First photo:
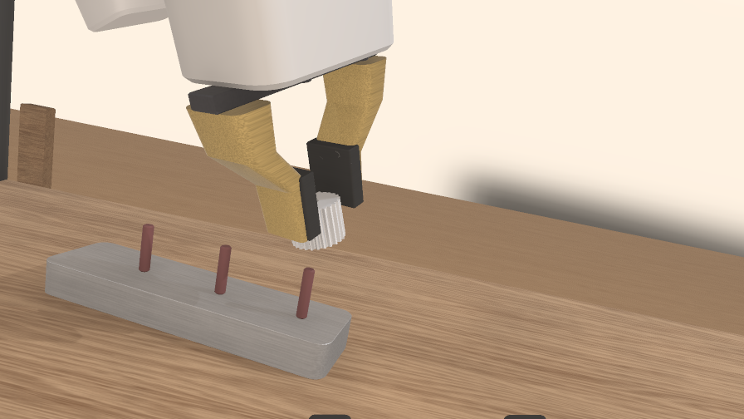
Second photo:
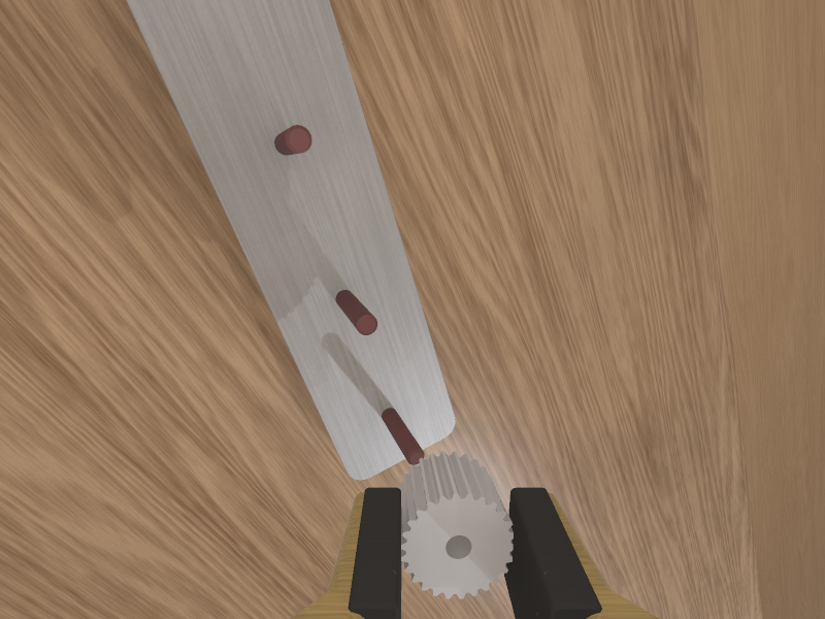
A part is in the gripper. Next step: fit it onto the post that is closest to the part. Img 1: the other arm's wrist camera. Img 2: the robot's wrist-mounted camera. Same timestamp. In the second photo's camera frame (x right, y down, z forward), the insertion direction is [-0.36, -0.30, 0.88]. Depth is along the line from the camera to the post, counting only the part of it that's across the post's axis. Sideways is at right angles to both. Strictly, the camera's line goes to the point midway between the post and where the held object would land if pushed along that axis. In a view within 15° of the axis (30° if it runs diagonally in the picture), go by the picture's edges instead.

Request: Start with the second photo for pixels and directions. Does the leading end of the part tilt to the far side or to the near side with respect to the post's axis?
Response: Far side
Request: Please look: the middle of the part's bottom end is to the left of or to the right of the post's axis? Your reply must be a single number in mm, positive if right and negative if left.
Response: +0.9
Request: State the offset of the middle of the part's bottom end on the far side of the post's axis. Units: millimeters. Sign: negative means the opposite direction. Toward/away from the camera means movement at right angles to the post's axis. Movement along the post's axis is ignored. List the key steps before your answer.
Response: The second photo: leading end at (445, 496), post at (416, 458)
The first photo: leading end at (318, 238), post at (309, 268)
Let g be the gap along the axis, d the offset away from the second photo's camera, and s the offset to the right in the second photo
s ≈ 0.9 mm
In the second photo it looks 11.2 mm out along the axis: 0.68 g + 0.73 d = 11.2
In the first photo it looks 13.9 mm out along the axis: 0.94 g - 0.05 d + 0.33 s = 13.9
Solving: g = 14.6 mm, d = 1.8 mm
So: +1.8
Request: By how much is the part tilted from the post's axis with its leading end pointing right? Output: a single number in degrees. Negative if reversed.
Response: +11
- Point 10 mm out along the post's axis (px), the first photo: (313, 247)
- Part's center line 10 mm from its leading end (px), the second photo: (452, 523)
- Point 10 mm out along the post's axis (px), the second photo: (432, 482)
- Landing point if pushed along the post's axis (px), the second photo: (422, 460)
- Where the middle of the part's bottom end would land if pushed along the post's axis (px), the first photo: (313, 268)
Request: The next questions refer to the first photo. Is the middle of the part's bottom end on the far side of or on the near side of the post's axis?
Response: Far side
